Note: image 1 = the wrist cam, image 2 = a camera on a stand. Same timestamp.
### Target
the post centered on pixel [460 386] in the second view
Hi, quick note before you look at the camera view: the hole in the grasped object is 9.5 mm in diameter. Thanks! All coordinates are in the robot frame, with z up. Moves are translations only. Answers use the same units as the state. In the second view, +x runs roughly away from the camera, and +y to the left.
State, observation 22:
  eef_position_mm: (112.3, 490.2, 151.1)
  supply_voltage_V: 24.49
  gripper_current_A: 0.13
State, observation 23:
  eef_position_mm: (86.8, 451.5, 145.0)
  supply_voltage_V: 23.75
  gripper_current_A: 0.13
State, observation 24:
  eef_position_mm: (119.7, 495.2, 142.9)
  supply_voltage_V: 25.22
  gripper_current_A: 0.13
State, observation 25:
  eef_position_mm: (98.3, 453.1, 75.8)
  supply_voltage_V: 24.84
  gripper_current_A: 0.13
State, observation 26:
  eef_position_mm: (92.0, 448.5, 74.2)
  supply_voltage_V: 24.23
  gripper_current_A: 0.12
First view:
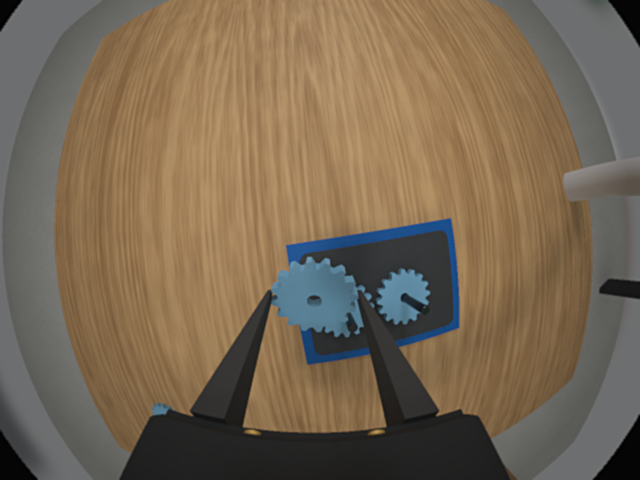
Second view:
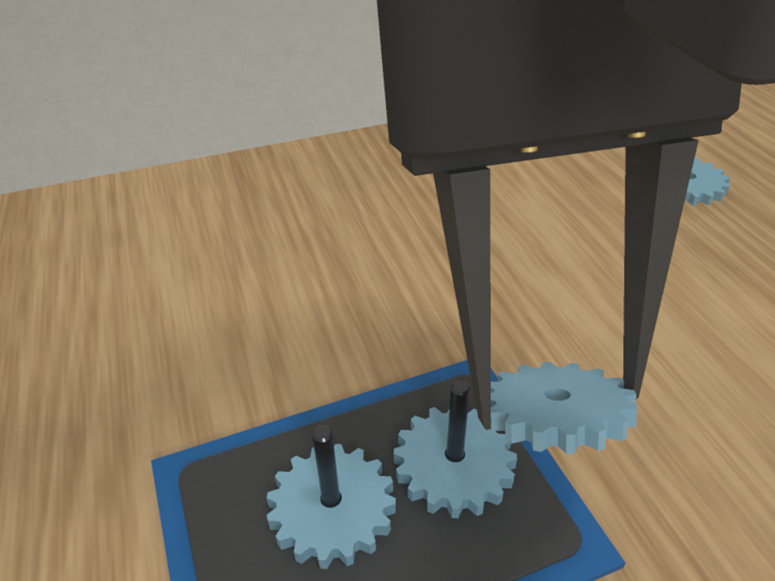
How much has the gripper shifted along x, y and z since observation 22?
(-20.3, -41.7, -76.9)
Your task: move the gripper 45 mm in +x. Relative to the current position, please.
(45.0, 0.0, 0.0)
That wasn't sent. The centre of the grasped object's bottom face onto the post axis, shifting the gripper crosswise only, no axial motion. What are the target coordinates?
(110.6, 484.4, 74.2)
